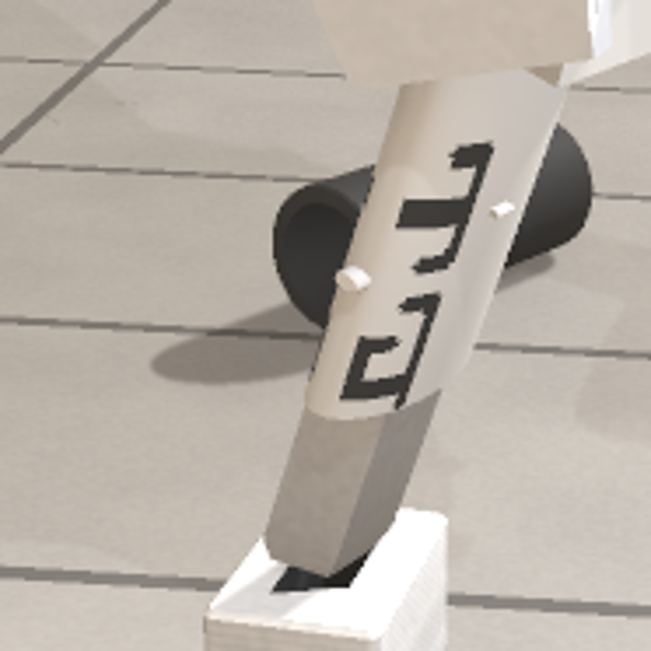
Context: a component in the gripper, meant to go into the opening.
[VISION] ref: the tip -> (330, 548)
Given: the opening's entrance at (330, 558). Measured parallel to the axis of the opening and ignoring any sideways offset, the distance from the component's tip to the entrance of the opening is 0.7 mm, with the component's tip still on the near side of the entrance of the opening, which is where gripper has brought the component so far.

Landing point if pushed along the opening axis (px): (331, 558)
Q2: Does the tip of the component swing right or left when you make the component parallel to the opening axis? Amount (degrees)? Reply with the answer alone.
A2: 17° right
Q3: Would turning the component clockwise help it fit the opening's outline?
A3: No.
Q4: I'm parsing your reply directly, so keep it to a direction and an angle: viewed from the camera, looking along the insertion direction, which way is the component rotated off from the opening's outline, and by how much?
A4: clockwise 16°
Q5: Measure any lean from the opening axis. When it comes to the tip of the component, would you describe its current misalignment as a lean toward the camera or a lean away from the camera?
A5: Away
